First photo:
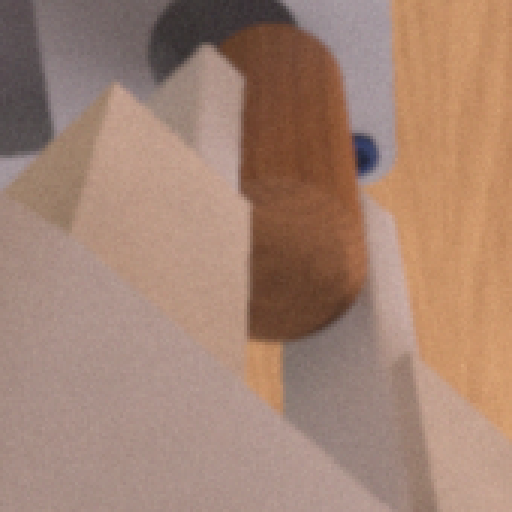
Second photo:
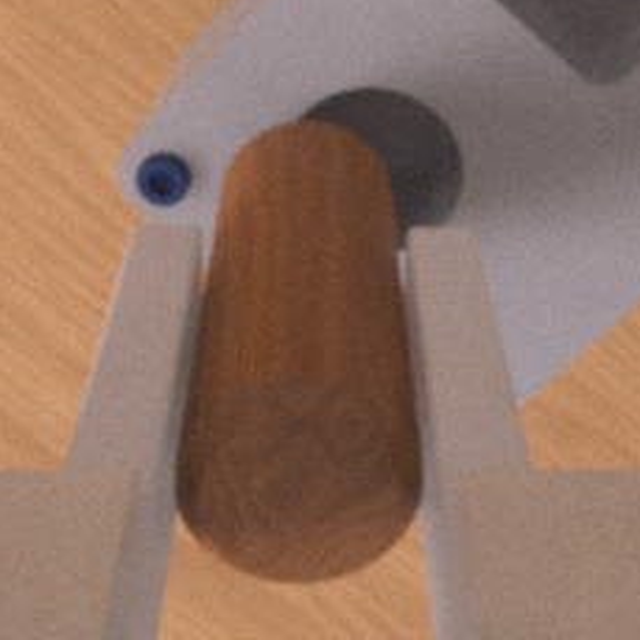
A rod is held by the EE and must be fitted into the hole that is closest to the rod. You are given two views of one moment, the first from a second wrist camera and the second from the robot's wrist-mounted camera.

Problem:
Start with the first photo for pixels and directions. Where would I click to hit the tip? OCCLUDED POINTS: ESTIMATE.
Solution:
[273, 85]
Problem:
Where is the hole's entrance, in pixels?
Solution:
[226, 53]
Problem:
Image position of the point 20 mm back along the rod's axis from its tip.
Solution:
[273, 147]
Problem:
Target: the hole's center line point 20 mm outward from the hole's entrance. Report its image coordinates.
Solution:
[231, 123]
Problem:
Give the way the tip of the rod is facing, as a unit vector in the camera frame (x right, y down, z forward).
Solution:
[0.03, -0.36, 0.93]
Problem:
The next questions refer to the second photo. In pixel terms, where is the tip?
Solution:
[306, 190]
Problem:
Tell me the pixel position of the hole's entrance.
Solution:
[371, 172]
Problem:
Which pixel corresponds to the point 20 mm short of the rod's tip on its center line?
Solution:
[304, 286]
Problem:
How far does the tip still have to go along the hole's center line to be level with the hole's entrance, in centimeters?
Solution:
0.21 cm
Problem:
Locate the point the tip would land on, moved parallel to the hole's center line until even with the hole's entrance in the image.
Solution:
[308, 182]
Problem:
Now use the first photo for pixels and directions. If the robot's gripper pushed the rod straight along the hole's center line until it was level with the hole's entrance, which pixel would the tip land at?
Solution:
[272, 79]
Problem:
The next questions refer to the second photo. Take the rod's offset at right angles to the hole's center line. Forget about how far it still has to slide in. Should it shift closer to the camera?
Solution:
Yes
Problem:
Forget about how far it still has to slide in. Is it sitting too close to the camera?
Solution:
No
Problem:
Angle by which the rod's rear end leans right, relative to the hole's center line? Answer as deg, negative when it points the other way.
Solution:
6
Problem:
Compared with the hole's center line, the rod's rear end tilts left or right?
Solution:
right
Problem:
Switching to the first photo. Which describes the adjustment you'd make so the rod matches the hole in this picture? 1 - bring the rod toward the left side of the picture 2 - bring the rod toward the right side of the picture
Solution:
1
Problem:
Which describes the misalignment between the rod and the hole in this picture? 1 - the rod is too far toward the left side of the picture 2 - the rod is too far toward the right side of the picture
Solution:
2
